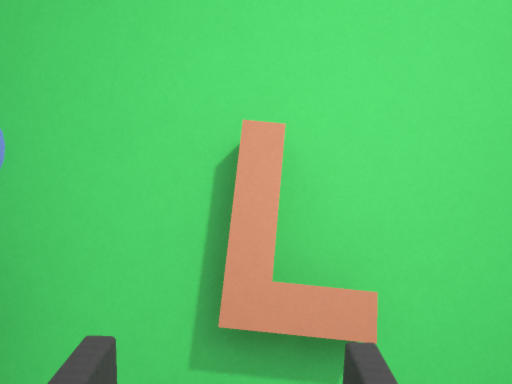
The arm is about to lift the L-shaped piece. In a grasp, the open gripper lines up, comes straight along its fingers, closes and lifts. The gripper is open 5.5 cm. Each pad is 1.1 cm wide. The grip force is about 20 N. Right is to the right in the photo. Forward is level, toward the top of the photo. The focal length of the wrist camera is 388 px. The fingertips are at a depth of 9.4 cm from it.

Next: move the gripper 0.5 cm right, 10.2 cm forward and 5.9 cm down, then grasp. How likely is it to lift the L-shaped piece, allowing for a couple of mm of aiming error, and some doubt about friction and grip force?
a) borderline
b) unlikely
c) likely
b

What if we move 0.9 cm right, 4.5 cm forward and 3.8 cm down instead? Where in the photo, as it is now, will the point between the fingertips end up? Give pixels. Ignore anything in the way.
(260, 215)

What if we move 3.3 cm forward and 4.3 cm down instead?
(237, 252)

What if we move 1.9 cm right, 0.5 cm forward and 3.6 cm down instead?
(291, 332)

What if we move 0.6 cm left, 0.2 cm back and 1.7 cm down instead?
(211, 364)
